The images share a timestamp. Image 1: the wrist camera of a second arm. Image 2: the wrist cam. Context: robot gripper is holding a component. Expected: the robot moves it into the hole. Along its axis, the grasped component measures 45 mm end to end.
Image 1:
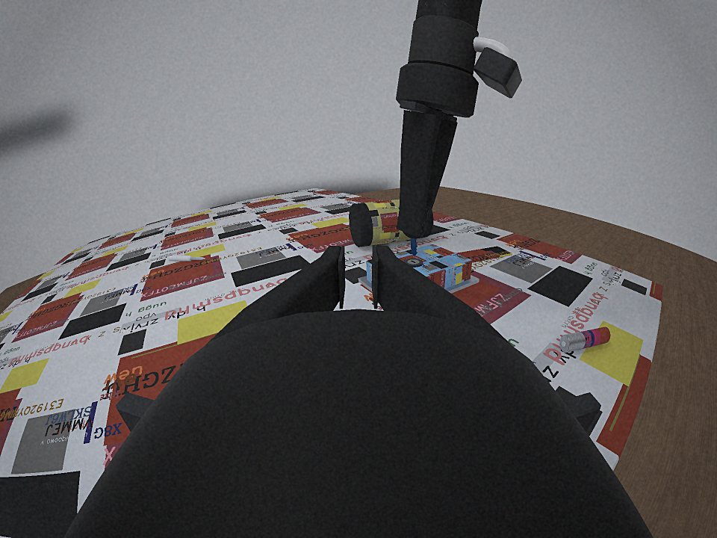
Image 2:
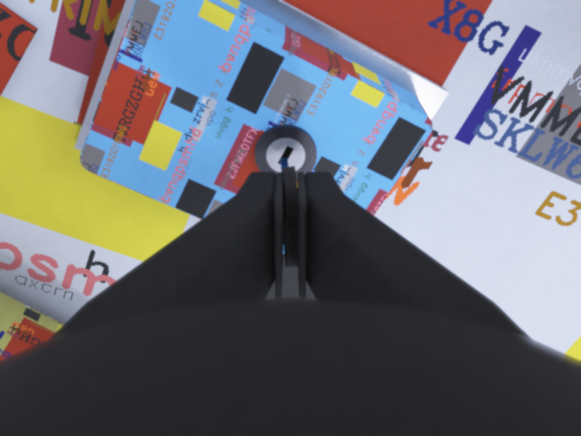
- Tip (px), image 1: [414, 255]
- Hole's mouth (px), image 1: [413, 261]
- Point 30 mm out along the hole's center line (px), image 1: [413, 234]
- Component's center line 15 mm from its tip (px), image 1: [414, 241]
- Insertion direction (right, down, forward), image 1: [0.06, 0.92, 0.40]
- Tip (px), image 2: [283, 162]
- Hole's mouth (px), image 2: [285, 155]
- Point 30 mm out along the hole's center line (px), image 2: [284, 200]
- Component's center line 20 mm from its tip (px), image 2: [287, 194]
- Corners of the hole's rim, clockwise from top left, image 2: [287, 145], [294, 148], [284, 166], [277, 163]
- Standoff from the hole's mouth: 7.3 mm
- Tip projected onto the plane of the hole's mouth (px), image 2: [284, 152]
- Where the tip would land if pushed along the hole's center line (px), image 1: [414, 261]

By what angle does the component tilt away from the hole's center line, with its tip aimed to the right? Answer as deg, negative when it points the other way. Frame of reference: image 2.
-3

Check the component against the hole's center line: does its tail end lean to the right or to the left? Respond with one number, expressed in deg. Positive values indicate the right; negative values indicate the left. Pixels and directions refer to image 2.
3

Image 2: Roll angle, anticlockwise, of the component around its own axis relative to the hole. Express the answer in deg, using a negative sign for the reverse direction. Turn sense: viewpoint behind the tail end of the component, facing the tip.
27

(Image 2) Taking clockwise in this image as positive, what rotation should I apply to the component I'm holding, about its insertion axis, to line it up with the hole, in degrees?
+27°

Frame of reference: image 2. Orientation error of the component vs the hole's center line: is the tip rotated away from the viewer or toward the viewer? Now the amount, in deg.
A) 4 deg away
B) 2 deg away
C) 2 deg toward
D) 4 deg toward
C

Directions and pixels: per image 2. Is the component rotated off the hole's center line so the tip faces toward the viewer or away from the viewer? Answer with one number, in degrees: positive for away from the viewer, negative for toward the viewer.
-2

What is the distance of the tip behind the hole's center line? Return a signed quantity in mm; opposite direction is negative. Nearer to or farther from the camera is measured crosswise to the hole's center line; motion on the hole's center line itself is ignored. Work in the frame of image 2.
-1.1

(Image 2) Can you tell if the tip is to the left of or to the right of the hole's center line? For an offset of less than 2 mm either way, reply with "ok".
ok
